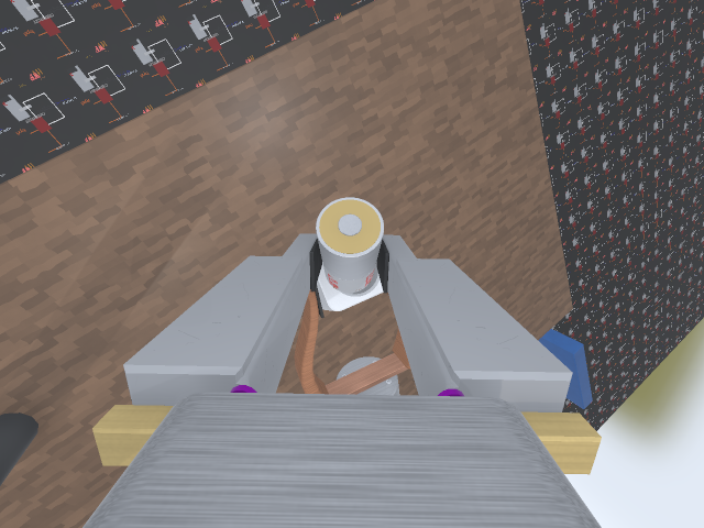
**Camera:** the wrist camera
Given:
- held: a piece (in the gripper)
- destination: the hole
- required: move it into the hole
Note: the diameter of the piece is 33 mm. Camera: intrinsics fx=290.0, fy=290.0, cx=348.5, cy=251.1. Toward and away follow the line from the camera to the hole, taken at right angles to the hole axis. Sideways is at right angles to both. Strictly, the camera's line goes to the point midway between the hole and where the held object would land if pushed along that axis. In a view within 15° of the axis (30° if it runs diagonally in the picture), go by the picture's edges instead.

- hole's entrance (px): (355, 268)
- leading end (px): (349, 269)
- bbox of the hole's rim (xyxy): [330, 243, 379, 294]
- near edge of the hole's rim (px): (332, 279)
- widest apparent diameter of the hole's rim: 50 px
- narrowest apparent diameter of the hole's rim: 48 px
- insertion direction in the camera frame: [-0.24, 0.17, 0.96]
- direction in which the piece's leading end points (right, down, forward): [0.00, 0.40, 0.92]
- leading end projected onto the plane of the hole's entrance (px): (346, 270)
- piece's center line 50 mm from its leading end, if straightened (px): (372, 258)
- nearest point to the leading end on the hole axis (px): (358, 267)
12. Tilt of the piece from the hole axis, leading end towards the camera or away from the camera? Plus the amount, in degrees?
away, 6.1°
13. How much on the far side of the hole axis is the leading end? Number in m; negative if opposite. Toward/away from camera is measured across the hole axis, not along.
-0.0062
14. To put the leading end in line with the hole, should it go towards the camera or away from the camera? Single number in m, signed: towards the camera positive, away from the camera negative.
-0.0062
